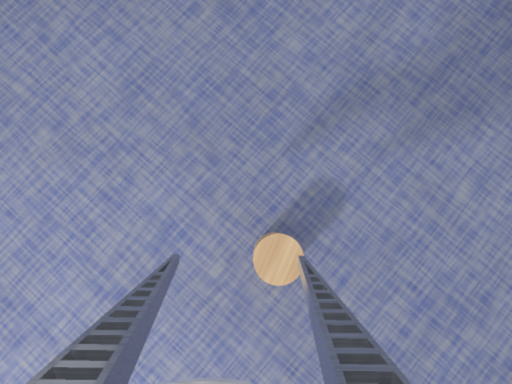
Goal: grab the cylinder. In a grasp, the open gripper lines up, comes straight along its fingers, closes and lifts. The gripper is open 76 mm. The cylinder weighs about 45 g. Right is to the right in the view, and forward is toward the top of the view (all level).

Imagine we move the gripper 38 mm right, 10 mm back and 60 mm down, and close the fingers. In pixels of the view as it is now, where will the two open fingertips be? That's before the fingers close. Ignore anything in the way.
[242, 262] and [331, 263]

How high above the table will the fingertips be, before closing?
41 mm

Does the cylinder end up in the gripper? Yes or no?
Yes

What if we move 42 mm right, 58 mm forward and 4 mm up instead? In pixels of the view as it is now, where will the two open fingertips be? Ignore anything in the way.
[245, 168] and [361, 170]

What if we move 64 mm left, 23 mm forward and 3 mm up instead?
[78, 221] and [197, 223]
